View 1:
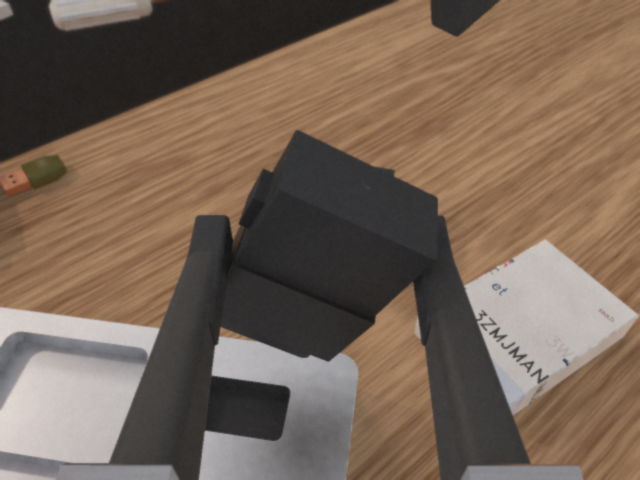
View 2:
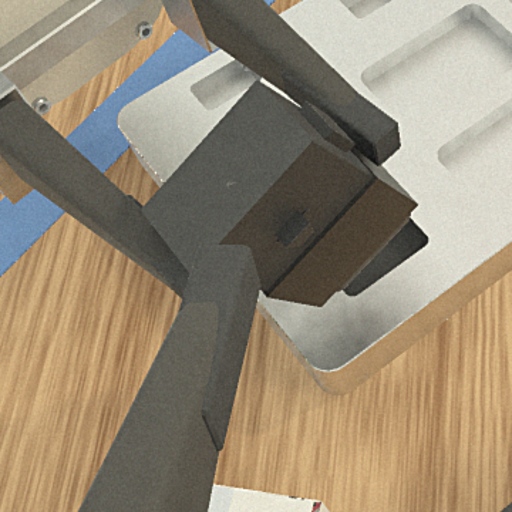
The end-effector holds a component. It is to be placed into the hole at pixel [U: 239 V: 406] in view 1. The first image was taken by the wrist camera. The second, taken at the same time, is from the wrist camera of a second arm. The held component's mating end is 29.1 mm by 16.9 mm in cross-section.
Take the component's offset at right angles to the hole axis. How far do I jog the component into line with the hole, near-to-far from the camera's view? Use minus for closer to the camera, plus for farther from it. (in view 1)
-7.1 mm
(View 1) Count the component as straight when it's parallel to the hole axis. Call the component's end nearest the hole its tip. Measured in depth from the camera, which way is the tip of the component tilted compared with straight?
Away from the camera
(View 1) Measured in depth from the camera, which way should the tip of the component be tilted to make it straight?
Toward the camera
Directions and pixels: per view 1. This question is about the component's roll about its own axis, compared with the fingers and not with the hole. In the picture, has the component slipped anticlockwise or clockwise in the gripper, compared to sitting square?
clockwise
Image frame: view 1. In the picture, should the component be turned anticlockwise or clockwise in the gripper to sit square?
anticlockwise
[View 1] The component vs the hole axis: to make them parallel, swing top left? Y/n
yes
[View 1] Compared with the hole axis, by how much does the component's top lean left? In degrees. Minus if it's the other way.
-23
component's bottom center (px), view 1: (266, 318)
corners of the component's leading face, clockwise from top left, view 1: (229, 278), (314, 313), (305, 359), (214, 324)
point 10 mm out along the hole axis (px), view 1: (236, 392)
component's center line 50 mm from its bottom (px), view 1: (346, 217)
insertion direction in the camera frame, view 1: [0.00, 0.67, 0.74]
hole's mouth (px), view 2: (373, 249)
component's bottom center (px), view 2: (357, 234)
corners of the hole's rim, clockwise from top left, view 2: (314, 256), (394, 200), (432, 241), (351, 300)
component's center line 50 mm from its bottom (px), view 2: (248, 186)
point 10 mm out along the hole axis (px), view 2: (370, 233)
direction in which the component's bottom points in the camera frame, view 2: [0.32, 0.15, 0.94]
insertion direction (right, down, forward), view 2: [-0.01, 0.43, 0.90]
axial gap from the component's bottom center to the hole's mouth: 35.6 mm
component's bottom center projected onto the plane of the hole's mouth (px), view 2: (372, 292)
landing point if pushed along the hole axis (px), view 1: (274, 378)
